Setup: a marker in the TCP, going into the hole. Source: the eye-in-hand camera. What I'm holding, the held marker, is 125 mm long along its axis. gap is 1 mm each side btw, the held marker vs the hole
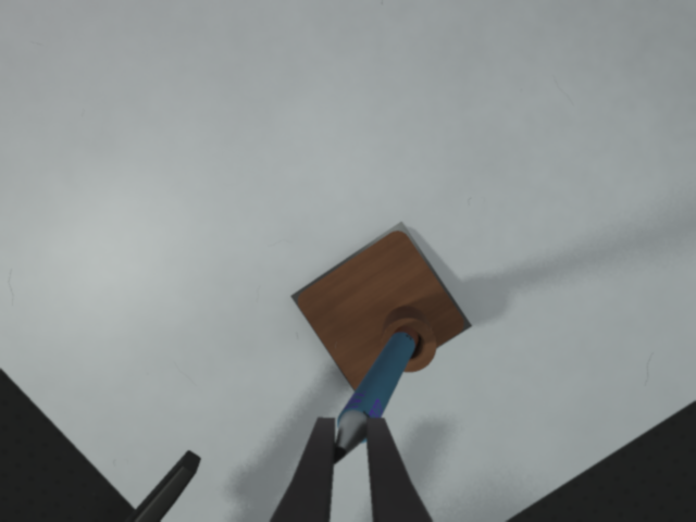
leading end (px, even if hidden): (406, 337)
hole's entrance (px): (408, 345)
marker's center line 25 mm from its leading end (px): (397, 352)
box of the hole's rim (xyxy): [394, 331, 423, 359]
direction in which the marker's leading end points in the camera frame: [0.29, -0.17, 0.94]
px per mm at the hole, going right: 1.9
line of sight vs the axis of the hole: 12 deg
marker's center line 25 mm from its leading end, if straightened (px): (407, 347)
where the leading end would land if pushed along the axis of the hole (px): (405, 336)
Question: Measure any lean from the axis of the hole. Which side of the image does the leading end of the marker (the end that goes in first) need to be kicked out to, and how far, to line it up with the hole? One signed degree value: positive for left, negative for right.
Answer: 11°
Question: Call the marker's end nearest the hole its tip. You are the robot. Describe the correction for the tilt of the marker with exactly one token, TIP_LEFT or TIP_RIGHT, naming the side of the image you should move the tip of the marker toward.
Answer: TIP_LEFT
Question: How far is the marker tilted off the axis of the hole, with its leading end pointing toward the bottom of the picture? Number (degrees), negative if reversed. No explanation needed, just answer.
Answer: -6
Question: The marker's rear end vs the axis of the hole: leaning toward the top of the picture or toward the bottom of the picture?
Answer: down
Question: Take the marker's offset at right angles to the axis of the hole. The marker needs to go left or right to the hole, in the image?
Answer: Right
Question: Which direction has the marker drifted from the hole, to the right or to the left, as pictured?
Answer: It has drifted to the left.
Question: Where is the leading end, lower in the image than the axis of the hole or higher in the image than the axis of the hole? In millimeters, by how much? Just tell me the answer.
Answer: 5 mm higher
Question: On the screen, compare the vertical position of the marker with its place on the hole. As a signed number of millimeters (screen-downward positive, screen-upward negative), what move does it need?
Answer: +5 mm
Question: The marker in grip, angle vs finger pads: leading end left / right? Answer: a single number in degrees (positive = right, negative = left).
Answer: +16
